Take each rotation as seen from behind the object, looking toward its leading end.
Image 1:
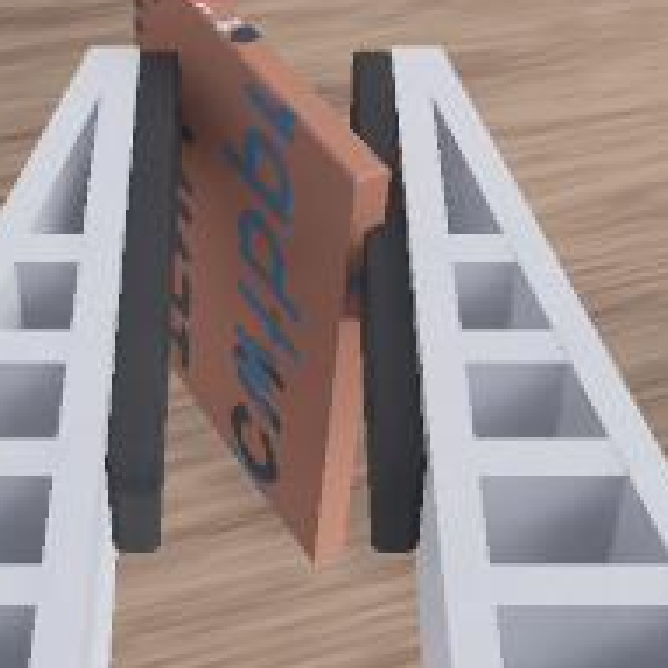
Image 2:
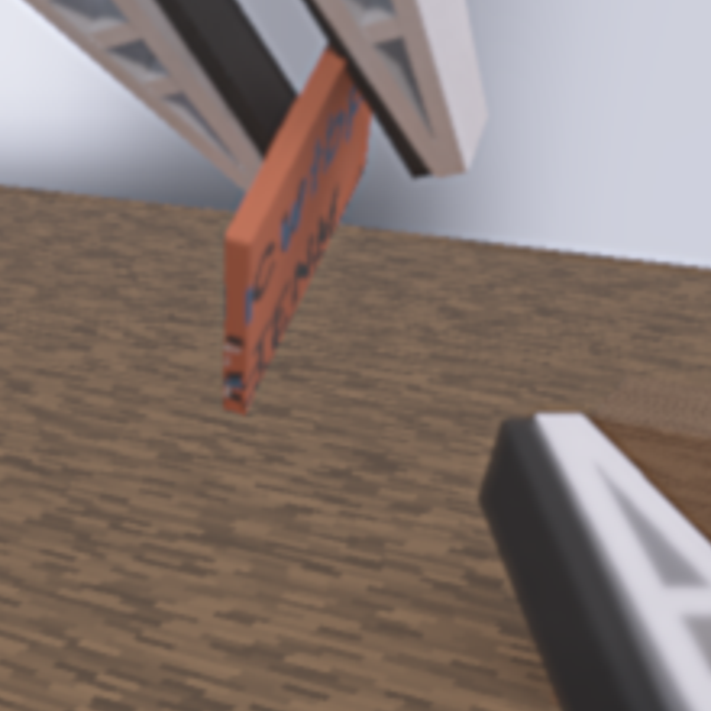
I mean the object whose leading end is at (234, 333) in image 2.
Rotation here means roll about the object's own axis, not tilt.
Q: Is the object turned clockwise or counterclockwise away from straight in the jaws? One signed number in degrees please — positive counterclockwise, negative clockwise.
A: 31
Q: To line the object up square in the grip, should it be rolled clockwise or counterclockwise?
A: Clockwise
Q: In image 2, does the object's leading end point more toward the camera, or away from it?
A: Toward
